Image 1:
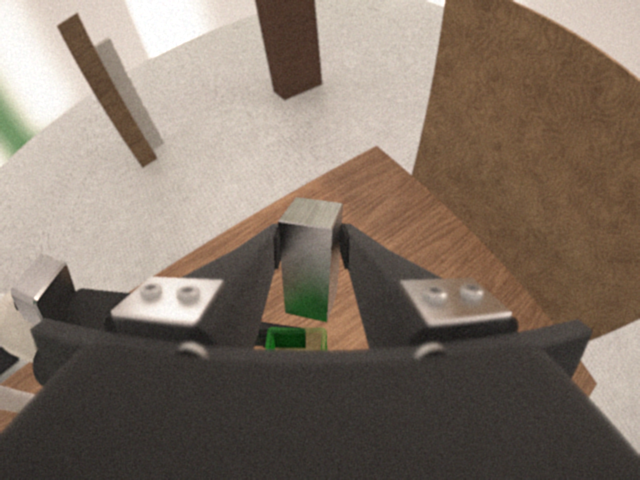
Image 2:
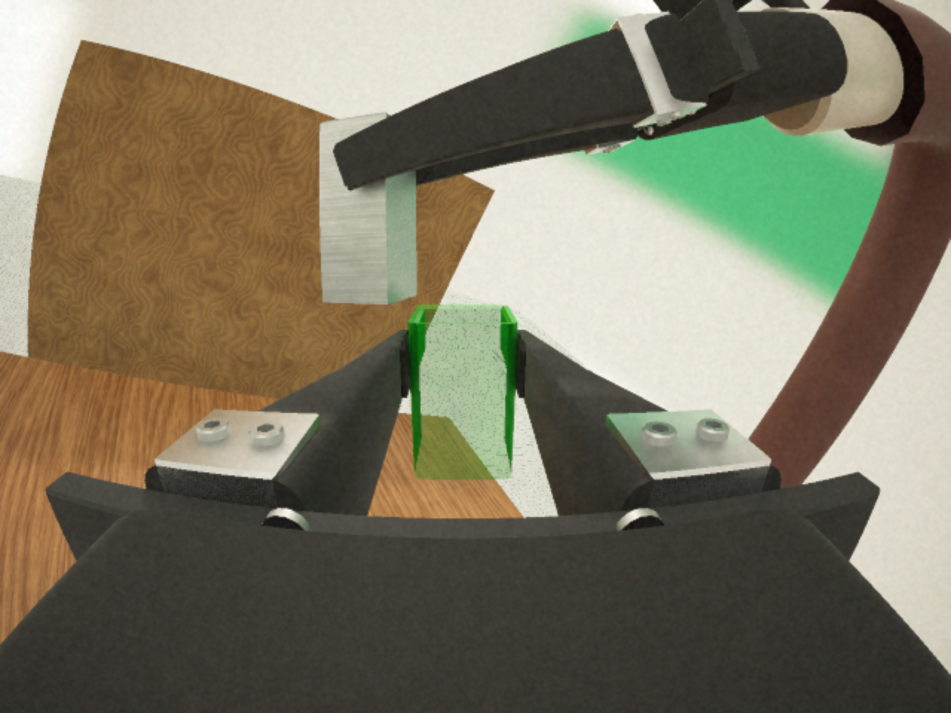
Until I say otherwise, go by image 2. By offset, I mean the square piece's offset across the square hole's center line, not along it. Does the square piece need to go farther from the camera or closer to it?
Closer to the camera, by 11.0 mm.

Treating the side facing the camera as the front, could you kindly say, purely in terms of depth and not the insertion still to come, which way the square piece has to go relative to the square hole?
Toward the front

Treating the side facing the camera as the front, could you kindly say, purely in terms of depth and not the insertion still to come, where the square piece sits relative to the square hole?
Behind it

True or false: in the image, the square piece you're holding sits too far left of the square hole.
True
